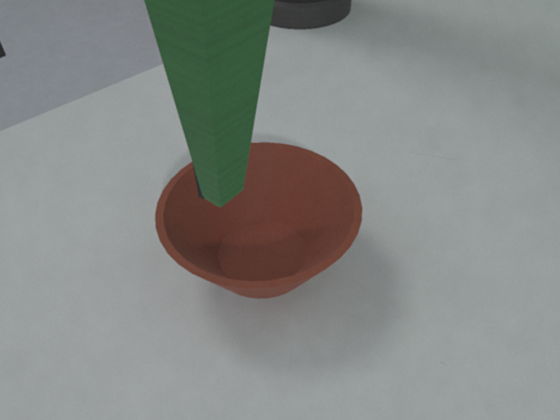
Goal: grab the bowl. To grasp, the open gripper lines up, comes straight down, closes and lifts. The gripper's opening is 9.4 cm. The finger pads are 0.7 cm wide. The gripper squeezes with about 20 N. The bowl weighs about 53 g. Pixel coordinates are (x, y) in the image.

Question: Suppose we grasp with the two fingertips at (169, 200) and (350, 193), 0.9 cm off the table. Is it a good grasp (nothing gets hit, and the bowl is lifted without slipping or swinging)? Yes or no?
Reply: No
